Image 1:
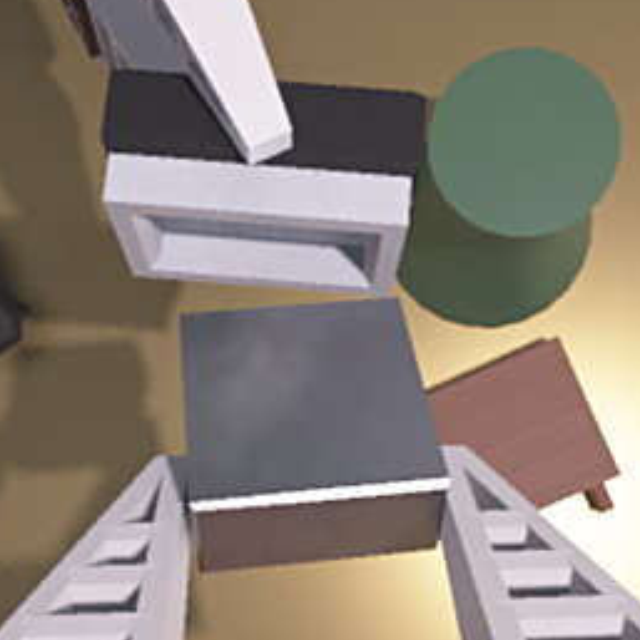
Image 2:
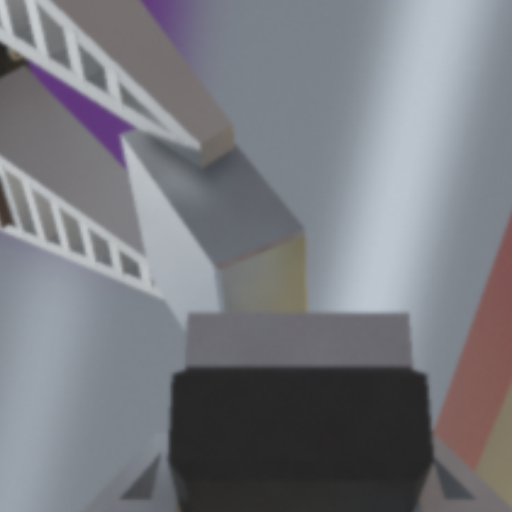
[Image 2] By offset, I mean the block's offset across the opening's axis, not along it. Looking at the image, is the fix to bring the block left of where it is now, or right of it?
The fix is to bring it right.
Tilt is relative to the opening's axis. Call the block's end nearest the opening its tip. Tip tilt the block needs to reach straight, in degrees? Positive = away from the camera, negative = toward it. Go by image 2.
+12°
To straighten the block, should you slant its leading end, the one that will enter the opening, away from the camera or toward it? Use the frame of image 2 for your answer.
away
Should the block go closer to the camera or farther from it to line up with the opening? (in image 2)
Closer
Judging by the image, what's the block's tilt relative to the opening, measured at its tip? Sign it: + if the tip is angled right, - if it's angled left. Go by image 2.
28°
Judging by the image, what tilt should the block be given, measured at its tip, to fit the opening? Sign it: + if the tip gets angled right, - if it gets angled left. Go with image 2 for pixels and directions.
-28°
